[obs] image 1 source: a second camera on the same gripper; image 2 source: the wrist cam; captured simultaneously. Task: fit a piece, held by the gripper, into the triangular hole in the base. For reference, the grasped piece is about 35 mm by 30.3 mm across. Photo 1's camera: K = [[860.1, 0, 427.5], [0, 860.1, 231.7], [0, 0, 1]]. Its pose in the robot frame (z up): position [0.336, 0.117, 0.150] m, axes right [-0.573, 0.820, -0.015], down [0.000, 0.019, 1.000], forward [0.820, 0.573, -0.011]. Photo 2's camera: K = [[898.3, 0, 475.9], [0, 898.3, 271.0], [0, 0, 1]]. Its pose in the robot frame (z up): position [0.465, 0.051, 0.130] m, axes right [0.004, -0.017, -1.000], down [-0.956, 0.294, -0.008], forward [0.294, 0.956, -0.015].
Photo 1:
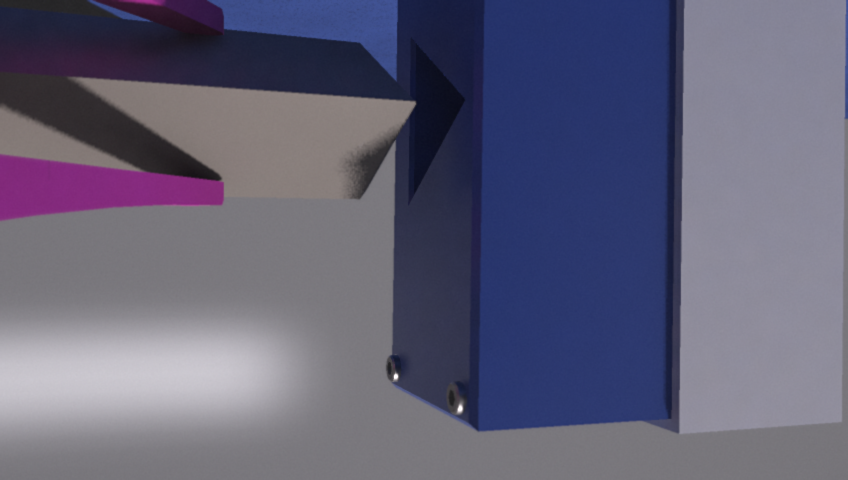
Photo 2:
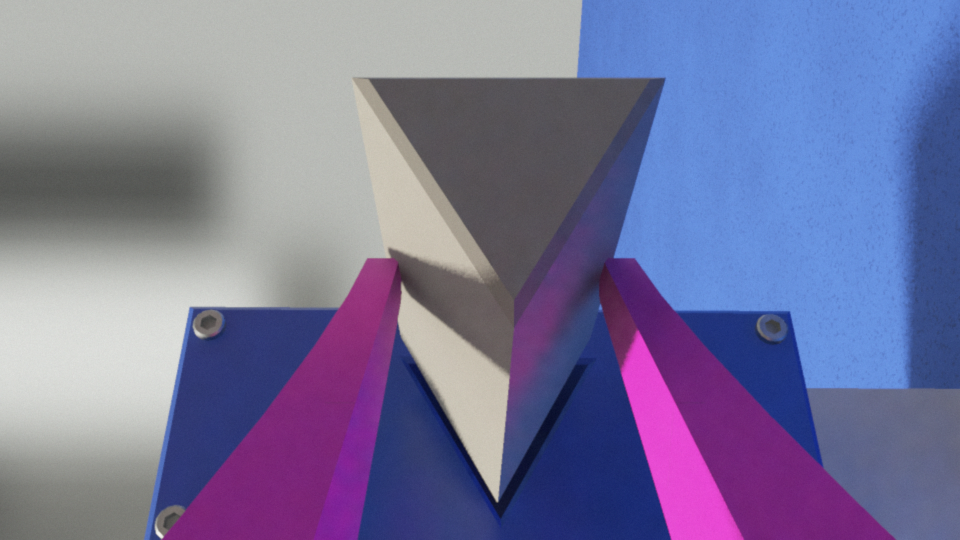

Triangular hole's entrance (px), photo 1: (426, 114)
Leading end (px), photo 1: (381, 115)
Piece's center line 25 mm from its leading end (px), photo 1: (266, 108)
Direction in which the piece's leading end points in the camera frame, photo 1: [0.91, 0.00, 0.42]
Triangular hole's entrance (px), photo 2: (499, 410)
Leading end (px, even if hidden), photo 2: (496, 391)
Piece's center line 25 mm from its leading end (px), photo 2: (499, 338)
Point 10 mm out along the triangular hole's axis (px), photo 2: (501, 388)
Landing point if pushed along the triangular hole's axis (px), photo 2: (494, 414)
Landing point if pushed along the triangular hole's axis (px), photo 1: (427, 118)
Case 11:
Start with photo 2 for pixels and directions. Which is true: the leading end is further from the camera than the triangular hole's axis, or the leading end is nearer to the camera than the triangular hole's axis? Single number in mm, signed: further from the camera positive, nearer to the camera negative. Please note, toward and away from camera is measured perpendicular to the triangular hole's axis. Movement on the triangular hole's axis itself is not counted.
-1
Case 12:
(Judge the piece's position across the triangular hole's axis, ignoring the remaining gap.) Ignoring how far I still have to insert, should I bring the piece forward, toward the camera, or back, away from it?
I should bring it back.
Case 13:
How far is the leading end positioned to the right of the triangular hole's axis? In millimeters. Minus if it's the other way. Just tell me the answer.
-1
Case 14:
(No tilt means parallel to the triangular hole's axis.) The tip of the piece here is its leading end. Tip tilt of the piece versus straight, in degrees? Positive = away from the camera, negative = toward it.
+5°
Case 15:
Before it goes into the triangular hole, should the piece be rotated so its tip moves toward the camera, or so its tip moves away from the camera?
It should be rotated so its tip moves toward the camera.
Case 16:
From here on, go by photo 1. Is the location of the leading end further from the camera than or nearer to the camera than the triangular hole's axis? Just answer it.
Nearer
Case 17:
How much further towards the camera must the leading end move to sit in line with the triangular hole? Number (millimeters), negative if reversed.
-1
